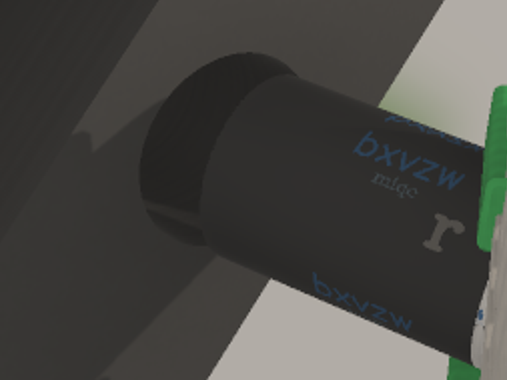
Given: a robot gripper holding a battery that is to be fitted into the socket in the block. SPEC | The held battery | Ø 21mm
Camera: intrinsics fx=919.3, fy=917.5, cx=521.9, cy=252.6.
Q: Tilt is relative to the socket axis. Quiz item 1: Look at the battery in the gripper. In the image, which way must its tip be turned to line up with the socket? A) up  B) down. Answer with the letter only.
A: A
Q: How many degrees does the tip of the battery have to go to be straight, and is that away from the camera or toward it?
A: 14°, away from the camera
